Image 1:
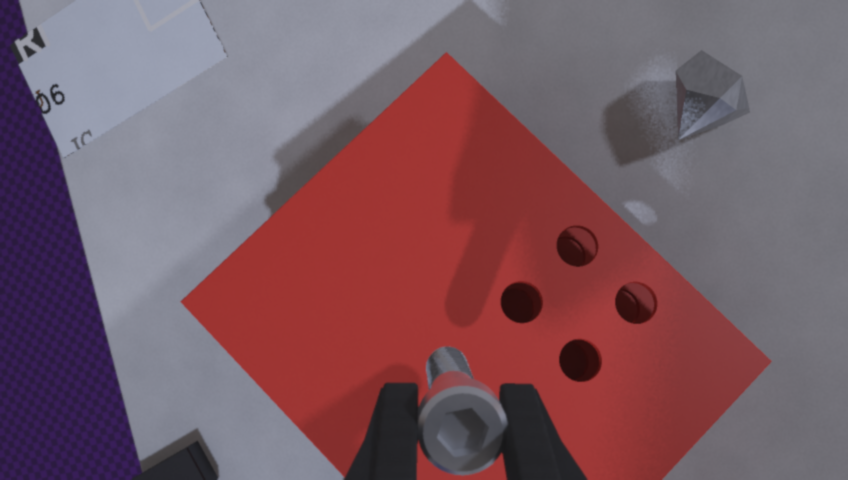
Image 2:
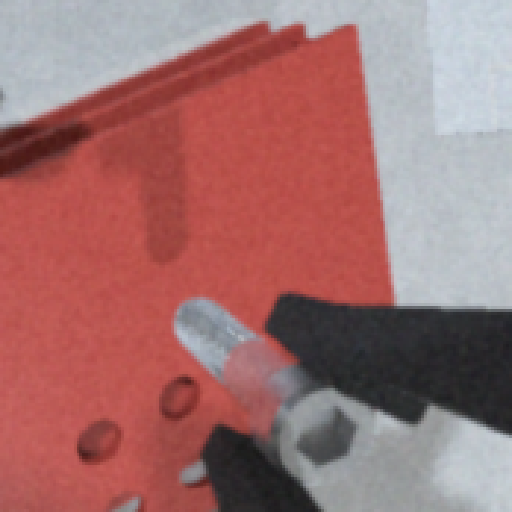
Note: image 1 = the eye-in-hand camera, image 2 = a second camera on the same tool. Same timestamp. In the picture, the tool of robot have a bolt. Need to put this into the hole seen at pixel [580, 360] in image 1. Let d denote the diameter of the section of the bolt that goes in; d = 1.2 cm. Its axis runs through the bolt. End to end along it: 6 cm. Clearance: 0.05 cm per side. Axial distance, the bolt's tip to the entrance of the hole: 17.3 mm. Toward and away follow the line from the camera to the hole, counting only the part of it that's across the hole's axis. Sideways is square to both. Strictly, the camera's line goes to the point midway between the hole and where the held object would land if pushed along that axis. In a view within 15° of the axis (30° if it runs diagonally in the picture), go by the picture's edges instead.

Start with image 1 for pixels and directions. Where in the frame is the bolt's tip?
(446, 366)

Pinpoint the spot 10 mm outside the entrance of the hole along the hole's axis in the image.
(587, 359)

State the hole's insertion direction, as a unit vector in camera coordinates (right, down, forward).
[0.00, 0.17, 0.99]

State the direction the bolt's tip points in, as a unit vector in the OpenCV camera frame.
[-0.03, -0.06, 1.00]

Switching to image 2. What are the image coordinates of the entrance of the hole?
(99, 442)

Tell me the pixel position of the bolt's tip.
(197, 321)

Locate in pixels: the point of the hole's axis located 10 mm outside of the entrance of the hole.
(117, 462)

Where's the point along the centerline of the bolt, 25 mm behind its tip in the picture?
(239, 359)

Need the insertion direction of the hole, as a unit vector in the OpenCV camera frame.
[-0.39, -0.30, 0.87]

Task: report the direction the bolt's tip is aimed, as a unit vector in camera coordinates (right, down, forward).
[-0.18, -0.25, 0.95]

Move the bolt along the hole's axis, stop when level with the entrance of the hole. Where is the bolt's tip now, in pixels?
(159, 297)

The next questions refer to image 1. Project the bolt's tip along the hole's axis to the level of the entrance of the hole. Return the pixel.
(445, 367)

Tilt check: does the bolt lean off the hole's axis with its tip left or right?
Left

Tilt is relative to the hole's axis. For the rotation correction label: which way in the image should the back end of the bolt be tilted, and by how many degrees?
Left, 2°

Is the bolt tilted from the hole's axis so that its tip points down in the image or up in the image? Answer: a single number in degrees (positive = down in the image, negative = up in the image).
-13

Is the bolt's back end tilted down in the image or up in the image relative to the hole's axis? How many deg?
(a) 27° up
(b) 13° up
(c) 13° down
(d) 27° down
c

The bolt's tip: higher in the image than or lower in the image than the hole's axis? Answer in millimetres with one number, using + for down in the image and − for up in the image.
2.0

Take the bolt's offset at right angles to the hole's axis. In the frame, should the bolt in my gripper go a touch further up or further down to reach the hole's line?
up

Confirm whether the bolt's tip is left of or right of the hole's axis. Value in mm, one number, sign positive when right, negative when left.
-40.7

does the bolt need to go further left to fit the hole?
no
